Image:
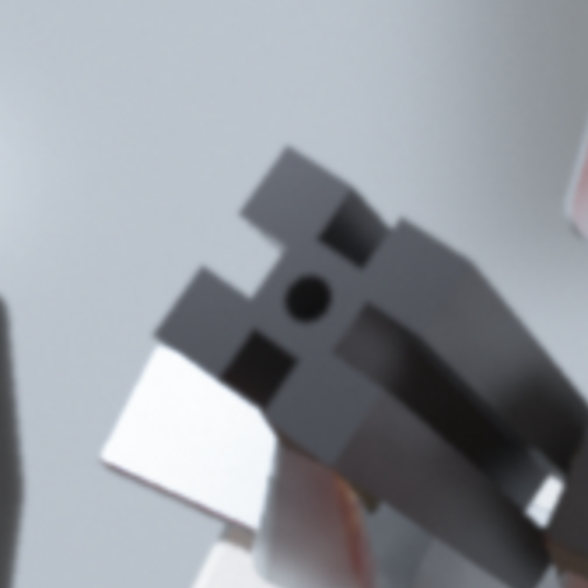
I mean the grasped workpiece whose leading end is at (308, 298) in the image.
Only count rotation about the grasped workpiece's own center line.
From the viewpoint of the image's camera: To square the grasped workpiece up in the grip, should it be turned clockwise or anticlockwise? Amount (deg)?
anticlockwise, 12°
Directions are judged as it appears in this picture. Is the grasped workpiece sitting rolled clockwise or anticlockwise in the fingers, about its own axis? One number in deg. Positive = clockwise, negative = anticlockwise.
12
